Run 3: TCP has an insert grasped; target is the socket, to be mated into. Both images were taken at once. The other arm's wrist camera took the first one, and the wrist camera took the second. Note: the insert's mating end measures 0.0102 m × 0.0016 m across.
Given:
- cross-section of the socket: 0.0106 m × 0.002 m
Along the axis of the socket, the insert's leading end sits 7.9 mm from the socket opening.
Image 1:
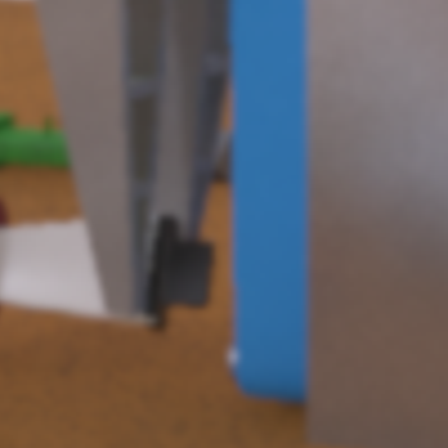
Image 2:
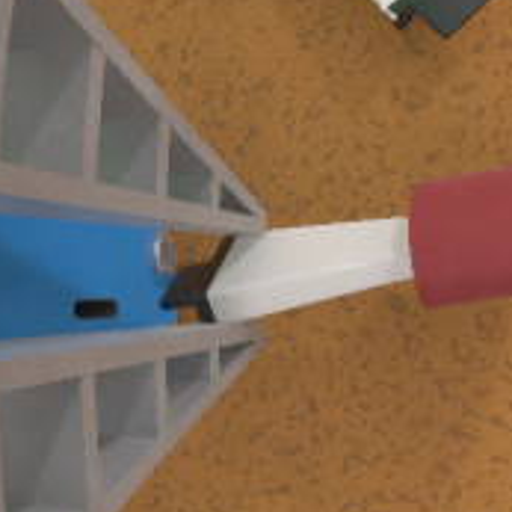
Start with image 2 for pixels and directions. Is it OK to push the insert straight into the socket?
No. Tilt the insert's back end 5° down in the image, pivoting on its tip. Turn it 30° clockwise, as seen from its back end. Shift the insert 0.2 cm down in the image and 0.7 cm closer to the camera. Then slide it straight in.
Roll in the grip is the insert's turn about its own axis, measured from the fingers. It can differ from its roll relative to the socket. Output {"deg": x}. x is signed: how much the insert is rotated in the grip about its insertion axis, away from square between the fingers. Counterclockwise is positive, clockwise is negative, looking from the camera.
{"deg": 30}
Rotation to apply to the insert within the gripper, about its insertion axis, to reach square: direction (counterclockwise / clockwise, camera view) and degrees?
clockwise, 30°
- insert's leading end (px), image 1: (211, 274)
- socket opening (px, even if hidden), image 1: (266, 228)
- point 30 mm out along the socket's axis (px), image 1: (79, 213)
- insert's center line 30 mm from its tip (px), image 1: (20, 267)
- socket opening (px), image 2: (96, 308)
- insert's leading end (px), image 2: (172, 288)
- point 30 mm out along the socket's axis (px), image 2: (308, 291)
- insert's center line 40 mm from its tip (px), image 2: (462, 237)
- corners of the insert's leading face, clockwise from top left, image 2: (180, 266), (184, 275), (163, 312), (159, 302)
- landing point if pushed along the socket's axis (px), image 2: (122, 292)
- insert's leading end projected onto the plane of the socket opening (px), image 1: (261, 279)
